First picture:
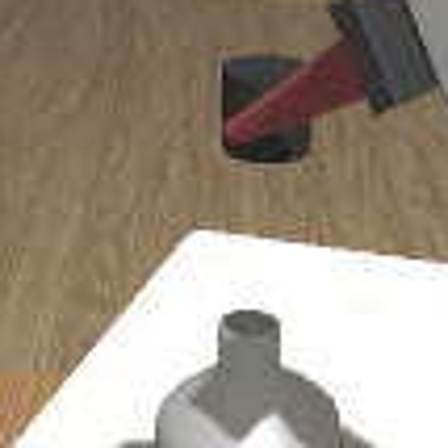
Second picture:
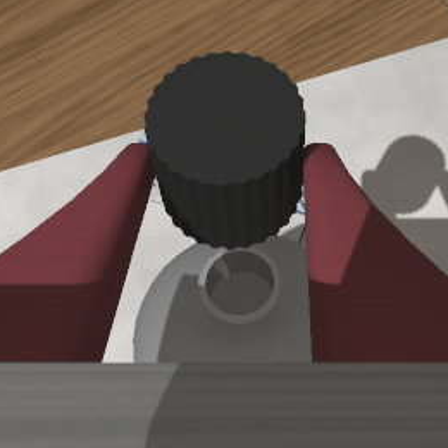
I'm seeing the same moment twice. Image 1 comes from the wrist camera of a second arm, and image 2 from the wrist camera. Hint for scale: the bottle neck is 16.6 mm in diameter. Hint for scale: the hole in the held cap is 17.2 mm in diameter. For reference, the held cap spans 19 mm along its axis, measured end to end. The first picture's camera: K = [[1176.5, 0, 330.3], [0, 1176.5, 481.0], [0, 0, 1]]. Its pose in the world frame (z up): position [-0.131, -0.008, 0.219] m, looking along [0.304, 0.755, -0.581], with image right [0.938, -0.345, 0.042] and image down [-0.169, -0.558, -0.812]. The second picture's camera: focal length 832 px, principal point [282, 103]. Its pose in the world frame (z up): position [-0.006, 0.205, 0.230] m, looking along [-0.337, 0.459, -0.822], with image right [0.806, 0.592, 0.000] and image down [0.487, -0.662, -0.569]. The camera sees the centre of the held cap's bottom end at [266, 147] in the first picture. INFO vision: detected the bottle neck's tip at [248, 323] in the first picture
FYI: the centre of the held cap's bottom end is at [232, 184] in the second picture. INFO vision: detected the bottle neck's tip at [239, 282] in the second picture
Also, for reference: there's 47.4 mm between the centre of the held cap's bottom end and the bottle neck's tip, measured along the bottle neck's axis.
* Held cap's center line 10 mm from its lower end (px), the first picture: [267, 105]
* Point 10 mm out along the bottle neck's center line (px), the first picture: [249, 288]
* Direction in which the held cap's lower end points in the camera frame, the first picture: [-0.04, 0.81, 0.58]
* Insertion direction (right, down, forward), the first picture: [-0.04, 0.81, 0.58]
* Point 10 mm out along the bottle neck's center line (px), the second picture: [237, 261]
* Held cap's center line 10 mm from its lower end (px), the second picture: [228, 149]
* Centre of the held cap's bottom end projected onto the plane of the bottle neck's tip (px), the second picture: [244, 303]
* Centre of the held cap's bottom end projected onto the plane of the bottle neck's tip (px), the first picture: [264, 326]

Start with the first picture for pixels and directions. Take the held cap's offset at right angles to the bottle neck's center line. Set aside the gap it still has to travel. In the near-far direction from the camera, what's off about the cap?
It's too near the camera.

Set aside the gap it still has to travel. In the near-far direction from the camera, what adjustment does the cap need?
Move it farther from the camera.

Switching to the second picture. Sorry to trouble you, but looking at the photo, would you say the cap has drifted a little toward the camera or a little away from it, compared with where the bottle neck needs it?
toward
